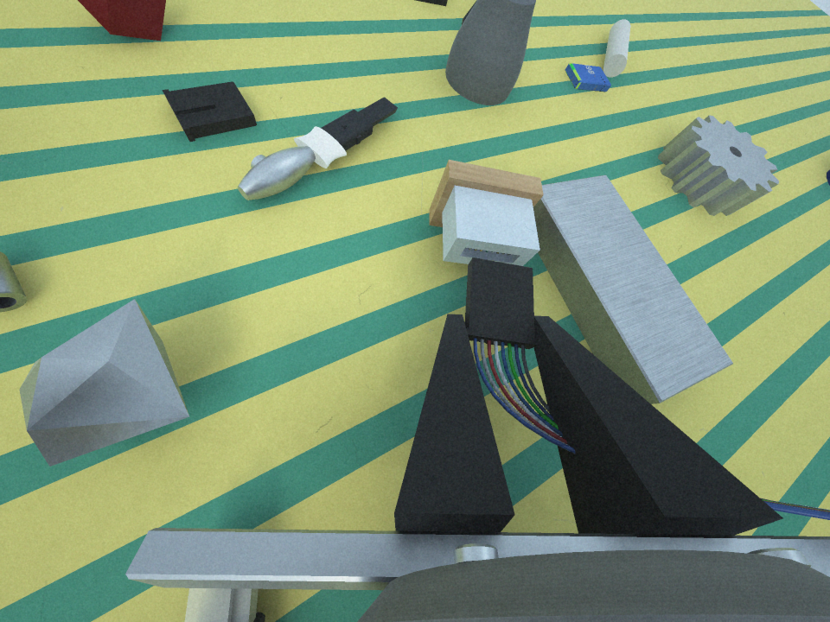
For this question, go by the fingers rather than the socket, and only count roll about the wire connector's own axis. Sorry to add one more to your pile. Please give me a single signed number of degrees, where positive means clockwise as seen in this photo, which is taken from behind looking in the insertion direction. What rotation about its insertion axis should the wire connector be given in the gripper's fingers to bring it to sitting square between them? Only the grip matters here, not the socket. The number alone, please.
-7
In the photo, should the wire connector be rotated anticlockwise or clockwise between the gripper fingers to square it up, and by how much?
It should be rotated 7° anticlockwise between the fingers.
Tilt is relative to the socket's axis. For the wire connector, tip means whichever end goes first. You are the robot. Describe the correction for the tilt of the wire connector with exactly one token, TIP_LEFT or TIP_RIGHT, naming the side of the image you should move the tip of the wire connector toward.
TIP_LEFT
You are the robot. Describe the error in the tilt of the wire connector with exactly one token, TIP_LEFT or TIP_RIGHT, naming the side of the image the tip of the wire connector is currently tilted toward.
TIP_RIGHT
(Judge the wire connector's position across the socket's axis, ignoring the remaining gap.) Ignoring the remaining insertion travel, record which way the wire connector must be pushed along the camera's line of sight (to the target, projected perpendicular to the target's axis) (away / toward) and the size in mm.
Away, 5.2 mm
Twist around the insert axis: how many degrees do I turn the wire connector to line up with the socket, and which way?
4°, clockwise
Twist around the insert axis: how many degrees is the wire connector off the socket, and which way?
4°, counterclockwise
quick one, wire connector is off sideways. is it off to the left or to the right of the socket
to the right
